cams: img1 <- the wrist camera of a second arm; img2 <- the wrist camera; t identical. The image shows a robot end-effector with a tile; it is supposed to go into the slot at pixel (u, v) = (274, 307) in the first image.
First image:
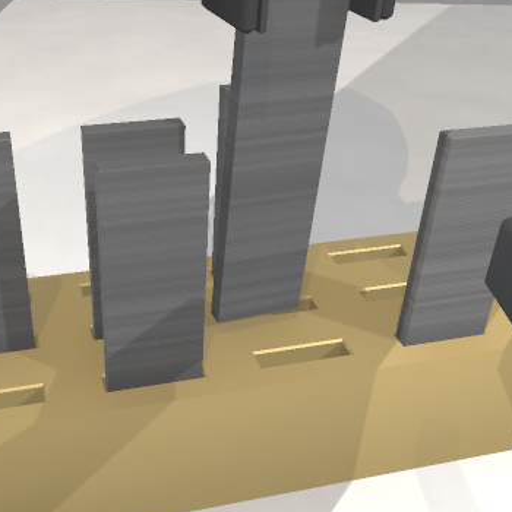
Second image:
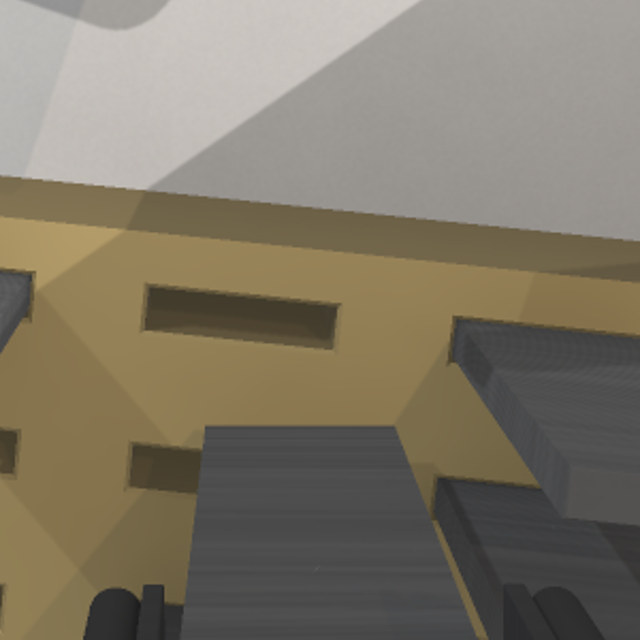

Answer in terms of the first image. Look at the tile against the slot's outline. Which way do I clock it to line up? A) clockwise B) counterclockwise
A
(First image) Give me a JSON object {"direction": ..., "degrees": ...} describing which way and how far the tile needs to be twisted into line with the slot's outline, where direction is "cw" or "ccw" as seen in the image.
{"direction": "cw", "degrees": 7}
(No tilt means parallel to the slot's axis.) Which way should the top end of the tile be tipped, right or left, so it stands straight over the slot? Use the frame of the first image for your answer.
It should be tipped left.
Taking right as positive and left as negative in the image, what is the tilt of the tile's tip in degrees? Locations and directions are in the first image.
-2°
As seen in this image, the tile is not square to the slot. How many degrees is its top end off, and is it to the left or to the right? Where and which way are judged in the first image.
2 degrees, to the right
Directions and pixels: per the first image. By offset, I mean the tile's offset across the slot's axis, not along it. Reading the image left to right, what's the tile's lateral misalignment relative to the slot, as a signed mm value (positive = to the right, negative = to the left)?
-4.6 mm
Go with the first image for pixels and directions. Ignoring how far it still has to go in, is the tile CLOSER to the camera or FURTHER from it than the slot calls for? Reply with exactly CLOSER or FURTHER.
CLOSER
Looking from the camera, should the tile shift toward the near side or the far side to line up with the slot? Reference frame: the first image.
Far side
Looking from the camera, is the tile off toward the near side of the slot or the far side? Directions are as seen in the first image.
Near side
